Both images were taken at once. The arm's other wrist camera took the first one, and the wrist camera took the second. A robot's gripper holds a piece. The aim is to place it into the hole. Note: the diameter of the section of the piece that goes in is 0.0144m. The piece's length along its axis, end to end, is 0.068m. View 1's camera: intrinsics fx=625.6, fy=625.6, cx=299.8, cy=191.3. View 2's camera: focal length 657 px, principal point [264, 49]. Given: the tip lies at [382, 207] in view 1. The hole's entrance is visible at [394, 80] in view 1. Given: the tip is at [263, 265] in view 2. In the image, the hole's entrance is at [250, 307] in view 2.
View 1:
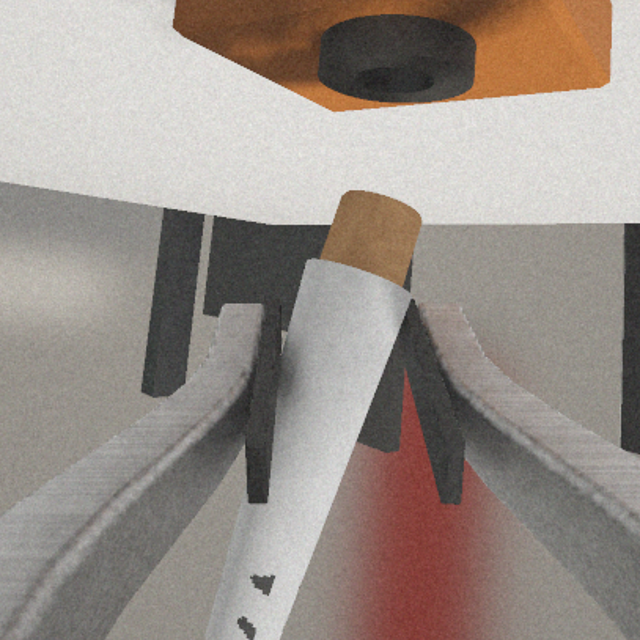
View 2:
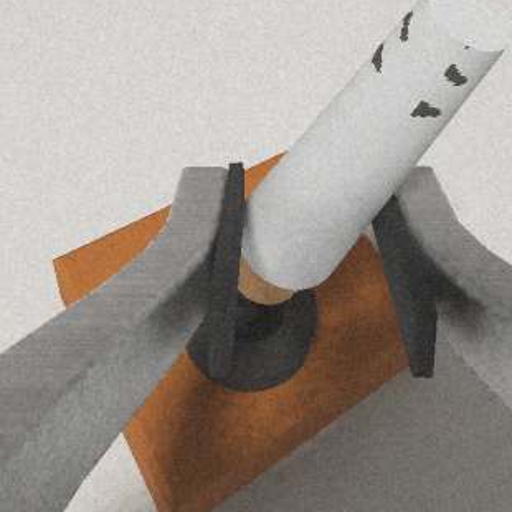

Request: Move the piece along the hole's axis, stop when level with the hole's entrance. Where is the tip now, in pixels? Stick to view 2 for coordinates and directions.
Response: [254, 330]
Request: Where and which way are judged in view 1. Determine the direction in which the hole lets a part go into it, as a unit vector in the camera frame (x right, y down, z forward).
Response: [0.09, -0.99, 0.13]
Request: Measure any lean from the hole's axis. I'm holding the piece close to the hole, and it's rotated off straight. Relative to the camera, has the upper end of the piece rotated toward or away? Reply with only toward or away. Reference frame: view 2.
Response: toward
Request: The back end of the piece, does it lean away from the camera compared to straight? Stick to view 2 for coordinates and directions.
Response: No
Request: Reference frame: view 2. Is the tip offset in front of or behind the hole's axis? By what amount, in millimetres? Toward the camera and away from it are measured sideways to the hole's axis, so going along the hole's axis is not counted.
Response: 4.6 mm in front
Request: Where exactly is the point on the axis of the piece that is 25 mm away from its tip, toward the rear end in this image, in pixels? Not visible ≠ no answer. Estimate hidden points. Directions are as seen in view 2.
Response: [315, 202]
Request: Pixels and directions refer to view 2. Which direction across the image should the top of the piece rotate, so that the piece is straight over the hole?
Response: Left
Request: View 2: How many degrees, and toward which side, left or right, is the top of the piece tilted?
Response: 15 degrees, right
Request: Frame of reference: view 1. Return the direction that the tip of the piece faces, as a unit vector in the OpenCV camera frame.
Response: [0.33, -0.90, 0.27]
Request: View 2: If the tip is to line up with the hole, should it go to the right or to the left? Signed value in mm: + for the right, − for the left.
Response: -1.4
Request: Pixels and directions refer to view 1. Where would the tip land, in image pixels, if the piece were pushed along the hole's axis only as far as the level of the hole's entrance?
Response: [392, 72]
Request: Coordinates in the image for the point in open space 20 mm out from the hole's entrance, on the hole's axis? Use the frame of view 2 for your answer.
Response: [257, 254]
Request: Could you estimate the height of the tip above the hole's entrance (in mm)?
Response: 24.0
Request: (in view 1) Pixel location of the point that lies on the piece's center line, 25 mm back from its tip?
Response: [335, 349]
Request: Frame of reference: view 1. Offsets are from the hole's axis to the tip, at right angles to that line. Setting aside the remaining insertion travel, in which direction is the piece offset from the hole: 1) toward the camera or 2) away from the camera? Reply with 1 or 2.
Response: 1
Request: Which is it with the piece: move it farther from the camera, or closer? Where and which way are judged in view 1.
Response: Move it farther from the camera, 4.7 mm.
